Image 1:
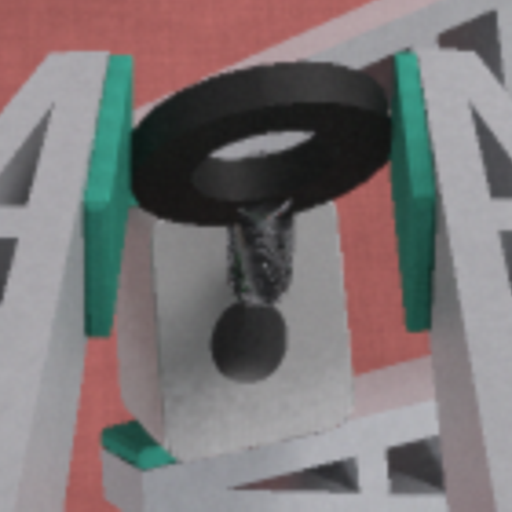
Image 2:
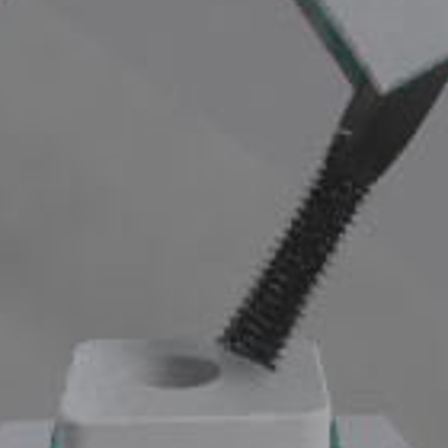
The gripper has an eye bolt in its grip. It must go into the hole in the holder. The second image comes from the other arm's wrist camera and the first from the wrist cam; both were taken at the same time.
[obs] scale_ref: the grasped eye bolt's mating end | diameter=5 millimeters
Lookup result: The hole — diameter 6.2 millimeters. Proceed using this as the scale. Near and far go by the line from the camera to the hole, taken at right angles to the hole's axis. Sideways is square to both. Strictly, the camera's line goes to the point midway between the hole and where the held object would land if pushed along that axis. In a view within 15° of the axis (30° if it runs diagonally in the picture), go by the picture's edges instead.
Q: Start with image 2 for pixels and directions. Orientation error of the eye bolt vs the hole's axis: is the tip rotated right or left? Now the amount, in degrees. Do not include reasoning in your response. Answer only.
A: Left, 30°

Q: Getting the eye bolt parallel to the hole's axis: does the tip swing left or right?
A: Right

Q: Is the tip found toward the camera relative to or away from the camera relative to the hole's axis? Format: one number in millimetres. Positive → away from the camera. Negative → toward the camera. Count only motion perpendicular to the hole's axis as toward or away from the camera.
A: -0.8

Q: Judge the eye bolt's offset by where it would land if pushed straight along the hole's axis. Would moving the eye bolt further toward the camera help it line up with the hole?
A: No

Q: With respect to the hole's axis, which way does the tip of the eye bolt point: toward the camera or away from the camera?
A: Toward

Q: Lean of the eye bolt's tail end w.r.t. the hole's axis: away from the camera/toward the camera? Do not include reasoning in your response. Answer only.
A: Away
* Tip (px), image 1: (260, 276)
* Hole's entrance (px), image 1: (249, 341)
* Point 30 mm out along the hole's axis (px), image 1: (384, 426)
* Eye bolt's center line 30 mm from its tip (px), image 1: (262, 97)
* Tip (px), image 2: (244, 357)
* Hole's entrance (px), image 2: (177, 372)
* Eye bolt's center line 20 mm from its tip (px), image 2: (385, 108)
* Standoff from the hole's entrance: 1.3 mm
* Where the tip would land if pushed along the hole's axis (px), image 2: (244, 375)
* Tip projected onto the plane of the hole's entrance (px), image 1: (255, 274)
